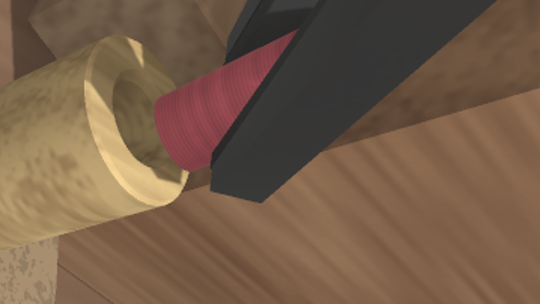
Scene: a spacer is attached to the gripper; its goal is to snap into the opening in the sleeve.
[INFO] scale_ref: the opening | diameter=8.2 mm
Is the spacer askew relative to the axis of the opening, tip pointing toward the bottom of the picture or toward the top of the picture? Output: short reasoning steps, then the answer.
Tip at (177,133)
10 mm back along its center line: (278,87)
If it were straight, that would be at (279,98)
The difference has a component of 9.9 px toward the top of the picture
At about 11.14 px/mm, that's 9.9 / 11.14 = 0.9 mm
Its rear end leans asin(0.9 / 10) = 5° that way, so its tip points toward the bottom of the picture
So: down
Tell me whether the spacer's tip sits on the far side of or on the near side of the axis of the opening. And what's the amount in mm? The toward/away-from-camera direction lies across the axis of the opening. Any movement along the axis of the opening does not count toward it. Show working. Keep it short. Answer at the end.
Tip at (177,133), opening at (143,118)
Gap along the axis ≈ 0.6 mm
Pushed straight in, it lands at (171,135)
Its miss has a component of 20.8 px to the far side
Scale that way ≈ 5.29 px/mm
Offset = 20.8 / 5.29 = 3.9 mm
So: far side, 3.9 mm
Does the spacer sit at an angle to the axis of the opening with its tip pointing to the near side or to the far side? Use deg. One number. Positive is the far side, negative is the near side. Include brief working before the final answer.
Tip at (177,133)
10 mm back along its center line: (278,87)
If it were straight, that would be at (279,98)
The difference has a component of 4.0 px to the far side
At about 4.74 px/mm, that's 4.0 / 4.74 = 0.8 mm
Its rear end leans asin(0.8 / 10) = 5° that way, so its tip points to the near side
So: -5
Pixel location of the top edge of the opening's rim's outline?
(129,77)
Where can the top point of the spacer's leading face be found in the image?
(160,96)
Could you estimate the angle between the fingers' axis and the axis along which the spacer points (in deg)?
39°
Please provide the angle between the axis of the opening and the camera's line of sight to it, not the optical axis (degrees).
61°
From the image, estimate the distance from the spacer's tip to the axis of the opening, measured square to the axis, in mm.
4.7 mm
